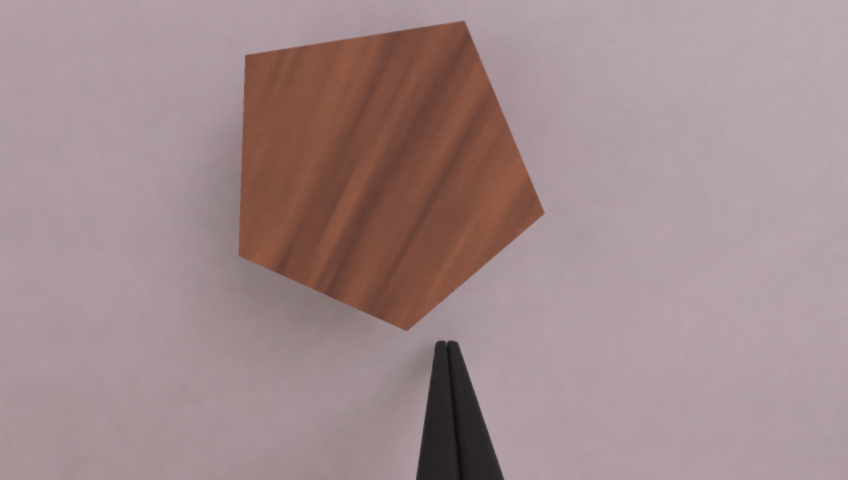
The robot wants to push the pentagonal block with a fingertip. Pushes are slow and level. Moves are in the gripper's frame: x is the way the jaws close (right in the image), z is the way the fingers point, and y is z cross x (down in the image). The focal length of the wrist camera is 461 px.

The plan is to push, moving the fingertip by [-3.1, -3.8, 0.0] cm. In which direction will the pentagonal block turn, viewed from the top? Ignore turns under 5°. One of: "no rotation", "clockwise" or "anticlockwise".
clockwise

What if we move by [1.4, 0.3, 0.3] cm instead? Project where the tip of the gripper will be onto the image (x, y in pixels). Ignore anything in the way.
[489, 351]

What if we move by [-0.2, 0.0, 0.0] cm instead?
[439, 347]

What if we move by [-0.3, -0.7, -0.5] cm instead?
[439, 334]

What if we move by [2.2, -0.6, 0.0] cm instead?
[519, 332]

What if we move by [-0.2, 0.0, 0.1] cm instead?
[440, 346]

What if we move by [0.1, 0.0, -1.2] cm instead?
[451, 371]
